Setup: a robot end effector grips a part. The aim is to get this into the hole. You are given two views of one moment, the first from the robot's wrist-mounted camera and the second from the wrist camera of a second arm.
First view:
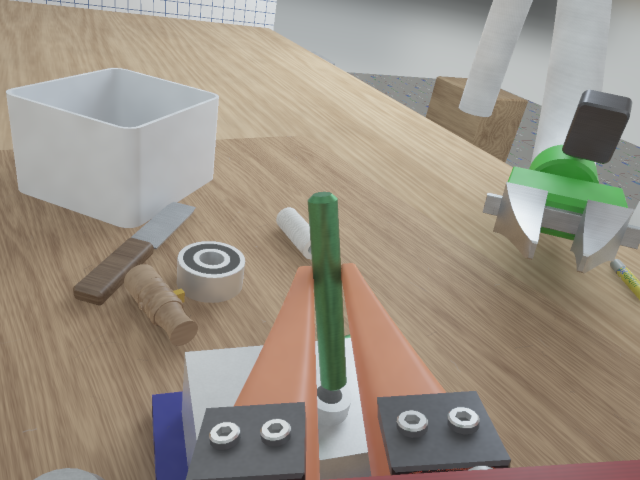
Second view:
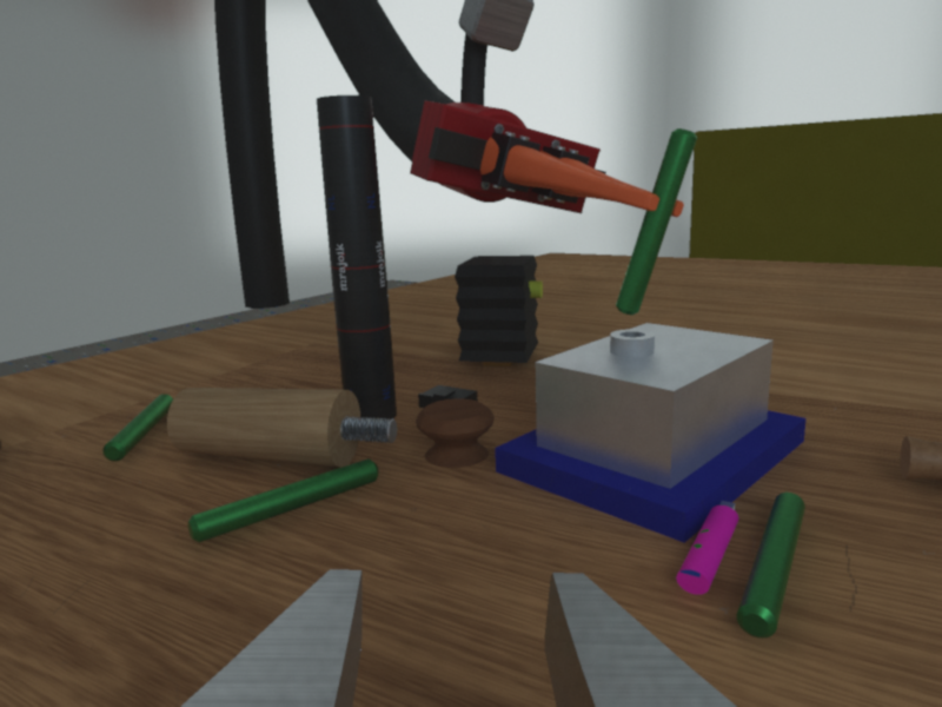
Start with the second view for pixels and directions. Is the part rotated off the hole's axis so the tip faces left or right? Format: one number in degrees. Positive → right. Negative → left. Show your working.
Tip at [625, 312]
50 mm back along its center line: [668, 184]
If it were straight, that would be at [628, 180]
The difference has a component of 39.8 px right
At about 2.81 px/mm, that's 39.8 / 2.81 = 14.2 mm
Its tail end leans asin(14.2 / 50) = 16° that way, so its tip points left
=> -16

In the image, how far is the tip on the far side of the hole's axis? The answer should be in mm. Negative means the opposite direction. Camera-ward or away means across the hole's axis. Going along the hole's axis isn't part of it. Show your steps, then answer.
The second view: tip at [625, 312], hole at [632, 334]
The first view: tip at [333, 386], hole at [329, 393]
Let g be the gap along the axis, d the offset away from the second view's camera, and s the offset to the right in the second view
s ≈ -2.6 mm
In the second view it looks 8.5 mm out along the axis: 0.97 g + 0.23 d = 8.5
In the first view it looks 2.9 mm out along the axis: 0.7 g - 0.62 d + 0.35 s = 2.9
Solving: g = 8.1 mm, d = 3.0 mm
=> 3.0
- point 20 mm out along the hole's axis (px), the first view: [339, 352]
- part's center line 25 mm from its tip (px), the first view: [330, 322]
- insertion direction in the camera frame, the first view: [-0.16, 0.86, 0.49]
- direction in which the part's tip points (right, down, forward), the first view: [0.06, 0.94, 0.34]
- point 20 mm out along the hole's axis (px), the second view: [633, 283]
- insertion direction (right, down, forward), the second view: [0.04, 0.96, 0.26]
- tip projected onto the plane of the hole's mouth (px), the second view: [625, 332]
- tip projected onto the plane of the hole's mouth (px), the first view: [329, 402]
